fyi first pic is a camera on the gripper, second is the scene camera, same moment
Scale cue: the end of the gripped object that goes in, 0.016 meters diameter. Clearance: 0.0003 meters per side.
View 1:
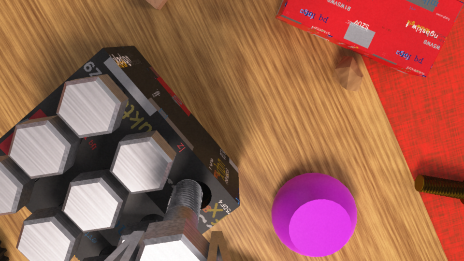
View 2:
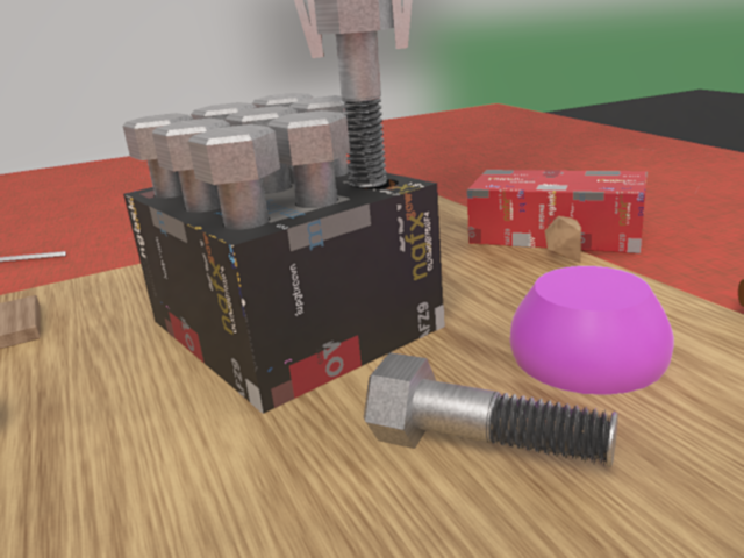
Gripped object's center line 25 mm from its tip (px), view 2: (363, 120)
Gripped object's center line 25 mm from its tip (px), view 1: (183, 212)
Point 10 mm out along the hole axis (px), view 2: (376, 159)
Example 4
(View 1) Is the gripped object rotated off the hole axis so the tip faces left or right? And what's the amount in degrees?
1° left
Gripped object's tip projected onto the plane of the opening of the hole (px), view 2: (368, 183)
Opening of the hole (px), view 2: (378, 184)
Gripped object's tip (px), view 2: (368, 183)
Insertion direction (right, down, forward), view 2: [0.09, 0.92, 0.39]
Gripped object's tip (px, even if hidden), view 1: (187, 192)
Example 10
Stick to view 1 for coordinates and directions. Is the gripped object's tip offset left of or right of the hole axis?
Left
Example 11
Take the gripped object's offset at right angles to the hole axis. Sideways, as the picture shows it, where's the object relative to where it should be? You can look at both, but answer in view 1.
Too far left
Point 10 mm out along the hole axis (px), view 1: (194, 203)
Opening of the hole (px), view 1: (196, 195)
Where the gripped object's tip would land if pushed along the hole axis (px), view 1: (188, 192)
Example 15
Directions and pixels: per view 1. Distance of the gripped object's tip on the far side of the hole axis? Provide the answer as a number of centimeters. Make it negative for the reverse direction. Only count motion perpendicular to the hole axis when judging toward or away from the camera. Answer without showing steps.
-0.08
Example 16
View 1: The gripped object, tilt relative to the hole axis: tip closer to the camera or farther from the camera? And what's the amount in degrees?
0°
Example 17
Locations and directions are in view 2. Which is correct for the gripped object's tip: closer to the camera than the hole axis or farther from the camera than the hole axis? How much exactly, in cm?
0.21 cm farther
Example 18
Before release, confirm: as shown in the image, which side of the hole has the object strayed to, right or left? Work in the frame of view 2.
Left
